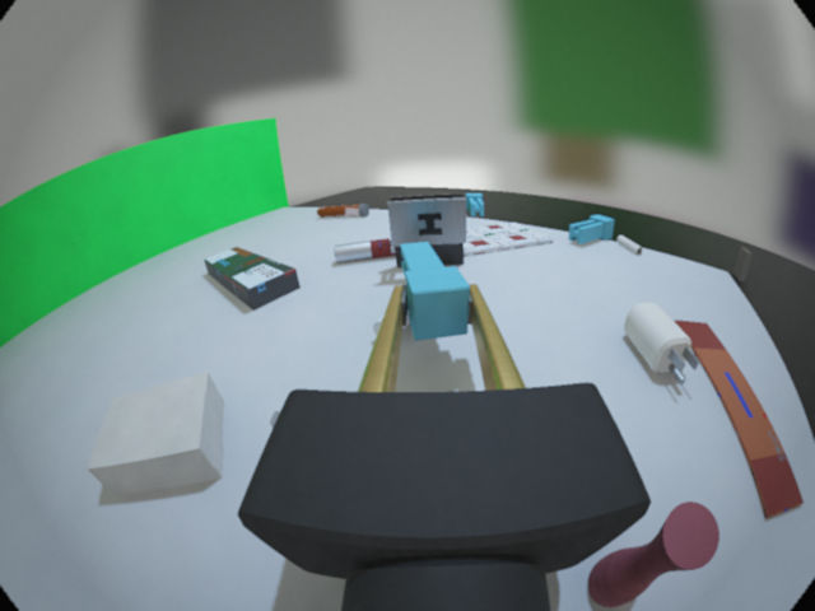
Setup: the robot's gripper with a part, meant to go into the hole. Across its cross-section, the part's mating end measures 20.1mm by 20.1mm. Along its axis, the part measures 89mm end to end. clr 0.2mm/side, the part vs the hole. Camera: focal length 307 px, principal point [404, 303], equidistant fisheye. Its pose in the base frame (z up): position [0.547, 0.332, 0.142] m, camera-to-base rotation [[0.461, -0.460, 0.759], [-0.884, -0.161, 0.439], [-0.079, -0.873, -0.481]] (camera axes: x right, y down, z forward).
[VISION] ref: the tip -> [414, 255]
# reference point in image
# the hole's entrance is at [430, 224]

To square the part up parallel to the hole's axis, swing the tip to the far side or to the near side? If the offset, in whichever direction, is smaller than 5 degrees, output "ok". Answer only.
ok
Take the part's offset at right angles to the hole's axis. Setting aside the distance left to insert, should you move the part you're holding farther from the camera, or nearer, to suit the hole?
Nearer
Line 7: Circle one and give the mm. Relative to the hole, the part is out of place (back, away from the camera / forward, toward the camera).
Back, away from the camera, 12.5 mm
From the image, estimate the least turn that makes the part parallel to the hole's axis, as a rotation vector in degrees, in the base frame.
[0, 0, -10]
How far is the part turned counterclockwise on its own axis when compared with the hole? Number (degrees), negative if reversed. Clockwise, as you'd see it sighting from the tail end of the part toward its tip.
-1
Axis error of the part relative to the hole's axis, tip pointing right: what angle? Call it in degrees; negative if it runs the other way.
-10
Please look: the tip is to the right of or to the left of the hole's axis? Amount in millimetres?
Left, 12.2 mm
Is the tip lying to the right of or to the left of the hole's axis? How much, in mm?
Left, 12.2 mm
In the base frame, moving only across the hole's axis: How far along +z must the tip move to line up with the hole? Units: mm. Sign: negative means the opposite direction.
+11.7
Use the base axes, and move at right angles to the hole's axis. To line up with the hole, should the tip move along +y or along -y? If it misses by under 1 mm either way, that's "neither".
-y
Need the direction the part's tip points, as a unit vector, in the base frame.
[0.82, 0.57, 0.00]
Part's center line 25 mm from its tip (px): [420, 267]
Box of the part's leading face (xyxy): [401, 242, 427, 268]
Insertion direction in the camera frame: [0.06, -0.49, 0.87]
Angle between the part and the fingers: 10 degrees
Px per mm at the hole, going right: 1.1
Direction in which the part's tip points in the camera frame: [-0.12, -0.47, 0.88]
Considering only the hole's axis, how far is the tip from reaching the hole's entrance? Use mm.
Can't tell exactly from nearly end-on: probably 29 to 57 mm. A look from the side would settle it.
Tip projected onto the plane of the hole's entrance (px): [416, 238]
